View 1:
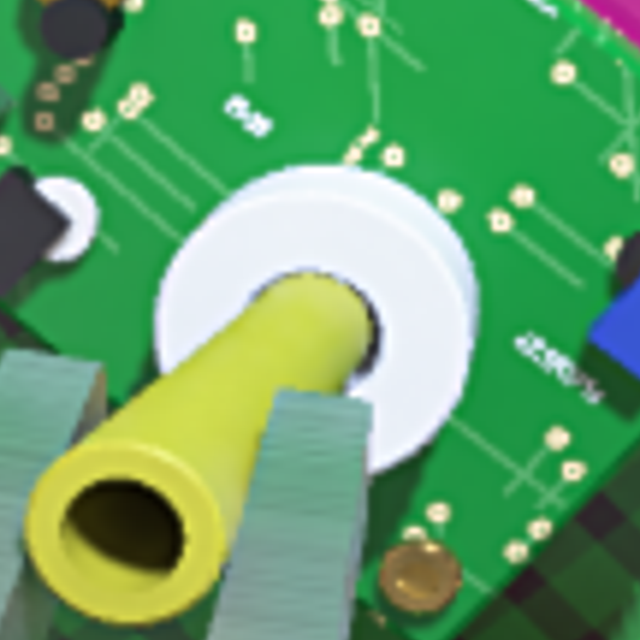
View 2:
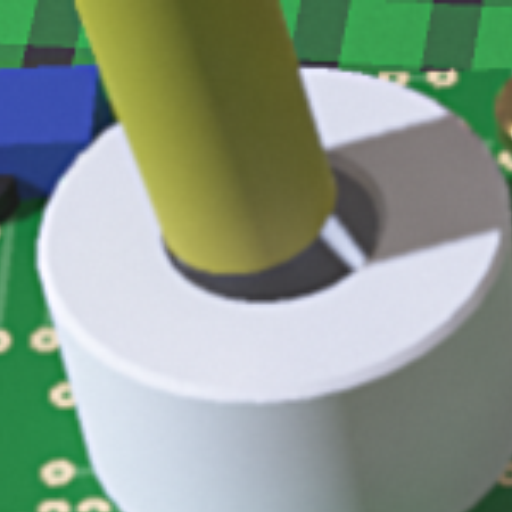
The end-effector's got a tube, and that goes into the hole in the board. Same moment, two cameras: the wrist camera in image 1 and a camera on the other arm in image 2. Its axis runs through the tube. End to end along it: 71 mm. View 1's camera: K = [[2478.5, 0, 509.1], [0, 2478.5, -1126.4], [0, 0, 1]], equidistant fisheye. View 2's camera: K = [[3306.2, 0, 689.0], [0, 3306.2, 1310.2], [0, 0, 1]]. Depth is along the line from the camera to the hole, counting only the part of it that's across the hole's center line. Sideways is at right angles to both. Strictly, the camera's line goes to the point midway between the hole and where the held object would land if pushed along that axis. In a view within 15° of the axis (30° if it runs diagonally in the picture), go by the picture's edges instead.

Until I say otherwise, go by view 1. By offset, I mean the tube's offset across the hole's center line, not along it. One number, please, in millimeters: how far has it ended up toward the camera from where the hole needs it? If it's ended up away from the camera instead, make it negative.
+1 mm
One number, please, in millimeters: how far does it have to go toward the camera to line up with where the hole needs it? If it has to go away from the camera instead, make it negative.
-1 mm
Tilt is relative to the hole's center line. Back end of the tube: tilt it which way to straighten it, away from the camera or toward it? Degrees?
Away from the camera, 6°
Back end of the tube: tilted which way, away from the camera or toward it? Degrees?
Toward the camera, 6°
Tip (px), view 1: [309, 330]
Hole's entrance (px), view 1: [310, 340]
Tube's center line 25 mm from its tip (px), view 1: [264, 381]
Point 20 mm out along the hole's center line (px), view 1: [271, 413]
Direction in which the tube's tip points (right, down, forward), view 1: [0.03, 0.44, 0.90]
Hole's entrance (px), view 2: [274, 222]
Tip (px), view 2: [247, 204]
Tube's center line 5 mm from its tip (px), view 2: [219, 121]
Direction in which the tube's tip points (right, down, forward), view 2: [0.13, 0.44, 0.89]
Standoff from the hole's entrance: 2 mm
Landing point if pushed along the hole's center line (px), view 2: [252, 232]
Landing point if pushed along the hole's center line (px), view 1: [312, 325]
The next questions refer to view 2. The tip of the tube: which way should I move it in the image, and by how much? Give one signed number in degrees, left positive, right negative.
6°
